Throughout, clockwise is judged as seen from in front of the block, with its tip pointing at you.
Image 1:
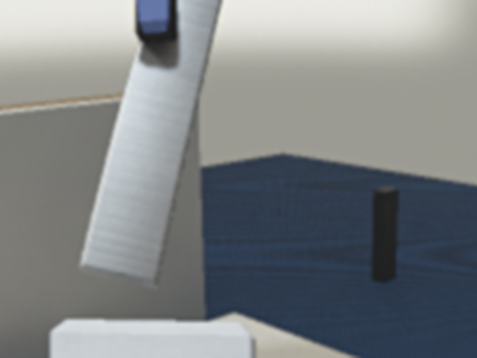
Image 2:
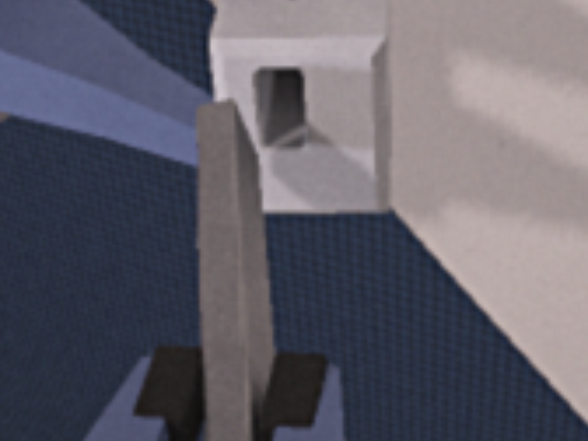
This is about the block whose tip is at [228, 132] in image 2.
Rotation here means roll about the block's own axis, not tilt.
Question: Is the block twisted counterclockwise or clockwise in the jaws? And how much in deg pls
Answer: clockwise, 11°
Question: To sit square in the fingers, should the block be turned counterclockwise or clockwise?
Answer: counterclockwise
